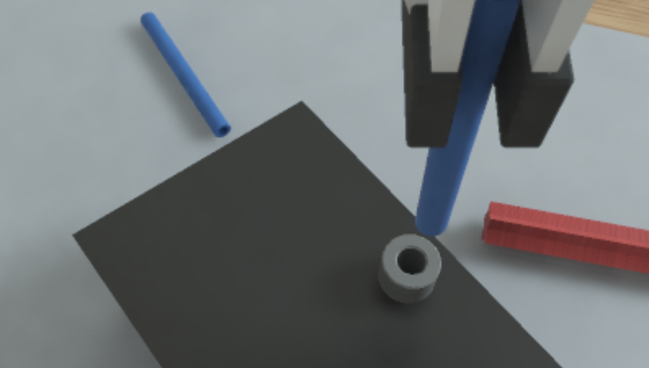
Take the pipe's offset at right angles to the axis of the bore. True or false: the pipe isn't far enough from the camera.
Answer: True
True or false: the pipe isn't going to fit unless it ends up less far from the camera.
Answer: False
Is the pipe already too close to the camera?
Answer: Yes
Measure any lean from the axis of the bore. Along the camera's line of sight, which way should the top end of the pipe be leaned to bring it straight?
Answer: Away from the camera
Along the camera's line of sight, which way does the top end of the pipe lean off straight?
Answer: Toward the camera
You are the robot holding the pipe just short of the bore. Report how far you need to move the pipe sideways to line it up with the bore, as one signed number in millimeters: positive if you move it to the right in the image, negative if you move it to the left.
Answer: -1.5 mm
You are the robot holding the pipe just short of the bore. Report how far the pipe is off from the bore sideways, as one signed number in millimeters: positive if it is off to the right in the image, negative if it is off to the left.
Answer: +1.5 mm
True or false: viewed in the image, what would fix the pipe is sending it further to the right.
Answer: False
